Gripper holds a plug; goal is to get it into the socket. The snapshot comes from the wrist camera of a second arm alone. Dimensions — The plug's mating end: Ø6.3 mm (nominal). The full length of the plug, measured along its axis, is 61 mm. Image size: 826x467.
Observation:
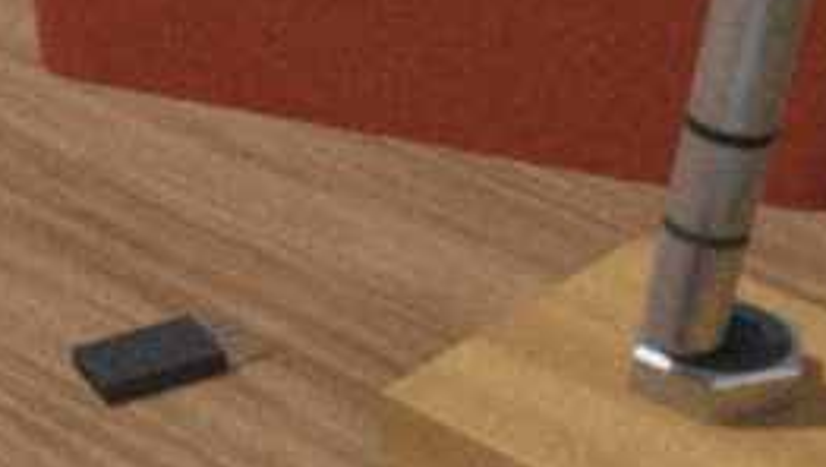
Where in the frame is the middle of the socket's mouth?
(720, 334)
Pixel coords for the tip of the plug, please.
(680, 340)
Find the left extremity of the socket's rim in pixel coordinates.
(674, 329)
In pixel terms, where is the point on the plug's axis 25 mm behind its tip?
(758, 7)
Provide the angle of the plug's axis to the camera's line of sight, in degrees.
63°
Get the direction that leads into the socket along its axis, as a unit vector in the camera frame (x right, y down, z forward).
[-0.03, 0.76, 0.64]
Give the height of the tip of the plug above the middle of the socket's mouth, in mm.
2.1 mm
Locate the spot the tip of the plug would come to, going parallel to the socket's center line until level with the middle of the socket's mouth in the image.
(676, 364)
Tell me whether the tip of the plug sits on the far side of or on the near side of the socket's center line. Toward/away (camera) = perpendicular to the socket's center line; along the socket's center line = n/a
near side
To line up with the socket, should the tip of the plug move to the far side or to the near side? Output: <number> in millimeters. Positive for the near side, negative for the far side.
-5.1
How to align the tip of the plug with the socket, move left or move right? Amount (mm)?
right, 2.9 mm
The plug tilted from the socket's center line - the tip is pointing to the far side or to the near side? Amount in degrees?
near side, 3°
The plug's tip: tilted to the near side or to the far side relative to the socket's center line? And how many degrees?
near side, 3°
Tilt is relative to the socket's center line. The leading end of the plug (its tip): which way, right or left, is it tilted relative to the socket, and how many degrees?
Left, 5°
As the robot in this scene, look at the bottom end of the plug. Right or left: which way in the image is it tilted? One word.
left
